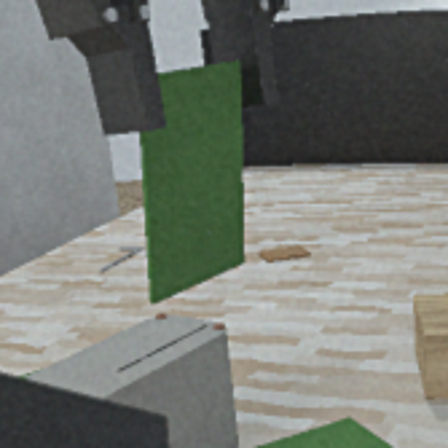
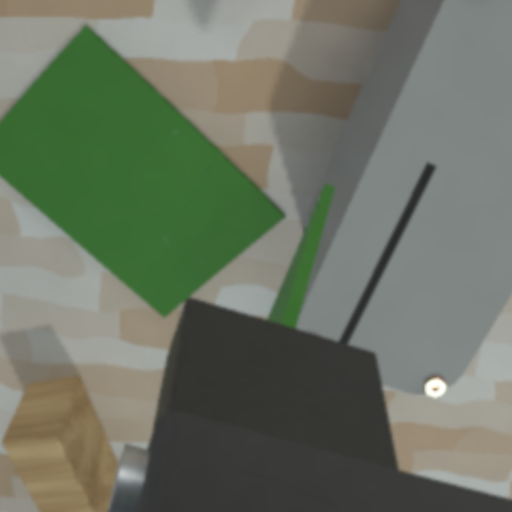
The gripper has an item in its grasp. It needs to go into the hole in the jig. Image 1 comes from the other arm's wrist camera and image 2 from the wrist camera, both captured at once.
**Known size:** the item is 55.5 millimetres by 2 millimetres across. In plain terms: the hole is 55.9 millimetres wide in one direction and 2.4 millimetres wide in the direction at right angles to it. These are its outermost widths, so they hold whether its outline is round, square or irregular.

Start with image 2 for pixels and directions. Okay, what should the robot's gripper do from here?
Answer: Tilt the item's rear end 6 deg right and 2 deg to the far side, pivoting on its tip. Move the item 22.3 mm right and 8.2 mm to the far side. Then push it straight in.
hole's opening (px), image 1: (164, 347)
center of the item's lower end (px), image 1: (200, 282)
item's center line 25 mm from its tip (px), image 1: (197, 221)
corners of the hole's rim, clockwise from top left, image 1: (116, 370), (204, 325), (209, 325), (120, 371)
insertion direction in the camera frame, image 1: [0.13, 0.92, 0.37]
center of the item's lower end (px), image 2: (279, 303)
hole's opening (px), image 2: (382, 264)
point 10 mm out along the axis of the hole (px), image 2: (384, 285)
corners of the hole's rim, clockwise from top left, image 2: (427, 162), (437, 166), (342, 354), (333, 351)
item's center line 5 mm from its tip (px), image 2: (275, 315)
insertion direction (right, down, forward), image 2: [0.02, -0.63, 0.78]
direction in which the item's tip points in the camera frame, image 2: [0.12, -0.59, 0.80]
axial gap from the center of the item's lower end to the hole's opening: 30.9 mm
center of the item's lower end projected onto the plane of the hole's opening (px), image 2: (287, 233)
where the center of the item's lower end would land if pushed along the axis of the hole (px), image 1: (208, 355)
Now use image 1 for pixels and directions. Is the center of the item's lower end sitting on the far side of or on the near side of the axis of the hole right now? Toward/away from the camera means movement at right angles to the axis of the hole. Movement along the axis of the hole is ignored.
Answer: near side
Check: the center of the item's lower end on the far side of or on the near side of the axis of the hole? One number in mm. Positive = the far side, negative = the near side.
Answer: -16.0
